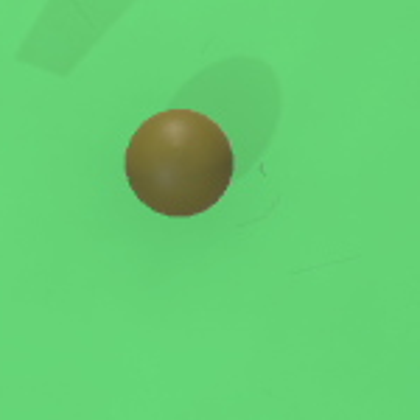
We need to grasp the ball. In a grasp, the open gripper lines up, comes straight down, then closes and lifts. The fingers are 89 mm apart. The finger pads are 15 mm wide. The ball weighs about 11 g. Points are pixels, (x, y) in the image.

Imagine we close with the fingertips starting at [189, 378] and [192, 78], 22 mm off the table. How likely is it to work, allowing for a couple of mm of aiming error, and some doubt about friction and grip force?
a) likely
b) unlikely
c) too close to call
c
